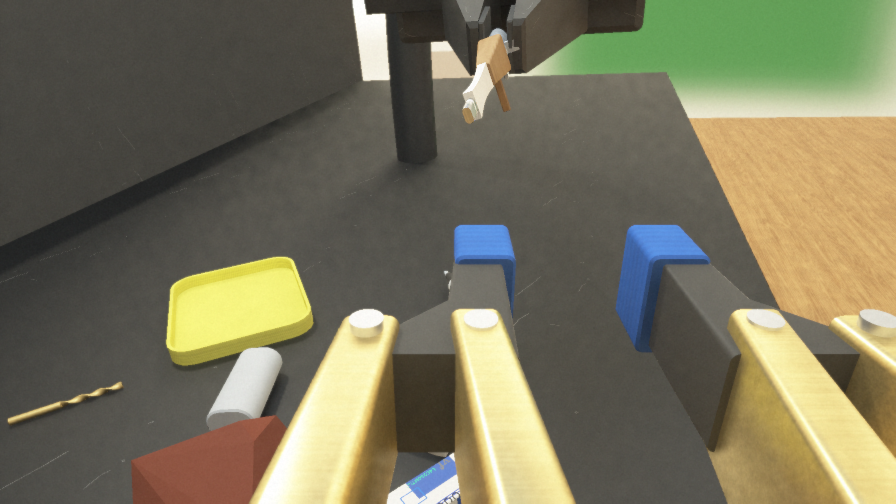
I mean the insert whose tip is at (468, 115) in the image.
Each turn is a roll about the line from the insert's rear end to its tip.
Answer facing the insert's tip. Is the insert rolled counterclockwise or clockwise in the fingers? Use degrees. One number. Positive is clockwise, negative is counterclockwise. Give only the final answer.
-16.4

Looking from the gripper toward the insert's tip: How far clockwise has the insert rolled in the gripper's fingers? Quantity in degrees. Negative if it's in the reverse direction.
16.4
